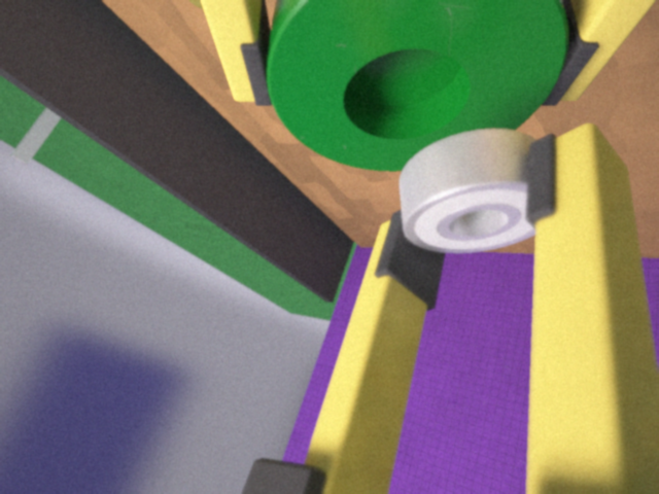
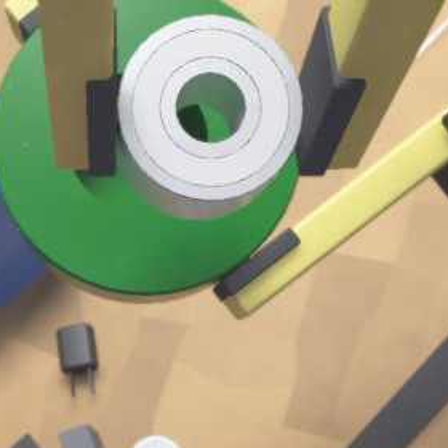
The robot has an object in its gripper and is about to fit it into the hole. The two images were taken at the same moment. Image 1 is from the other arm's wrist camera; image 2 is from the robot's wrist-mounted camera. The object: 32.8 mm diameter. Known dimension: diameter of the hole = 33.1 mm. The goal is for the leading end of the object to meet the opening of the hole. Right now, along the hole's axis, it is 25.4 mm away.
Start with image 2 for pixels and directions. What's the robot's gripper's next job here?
Shift the object 12.2 mm left and 6.2 mm farther from the camera. Then push it straight in.
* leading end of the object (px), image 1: (469, 175)
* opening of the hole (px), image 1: (404, 100)
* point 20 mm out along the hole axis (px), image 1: (409, 163)
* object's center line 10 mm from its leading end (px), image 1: (476, 213)
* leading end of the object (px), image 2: (197, 136)
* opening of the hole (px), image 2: (137, 140)
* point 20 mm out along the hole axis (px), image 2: (142, 103)
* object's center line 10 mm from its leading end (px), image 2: (207, 114)
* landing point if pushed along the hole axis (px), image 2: (182, 178)
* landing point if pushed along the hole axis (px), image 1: (458, 92)
